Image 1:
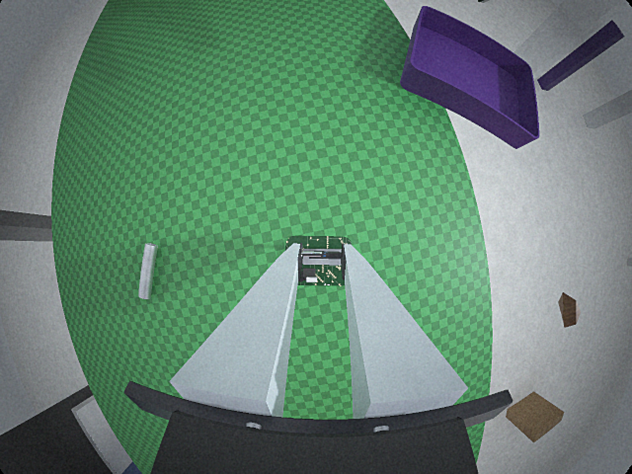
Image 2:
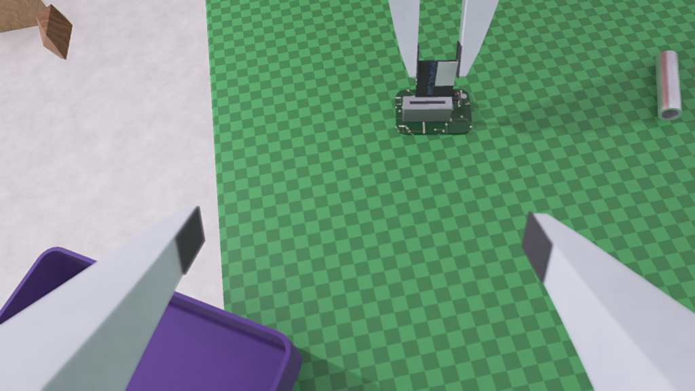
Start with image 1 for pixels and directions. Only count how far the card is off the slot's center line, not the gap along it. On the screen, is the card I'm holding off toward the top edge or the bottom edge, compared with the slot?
top
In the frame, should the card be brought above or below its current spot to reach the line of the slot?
Below
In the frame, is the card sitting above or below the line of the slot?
Above
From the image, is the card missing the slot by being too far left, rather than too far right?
Yes
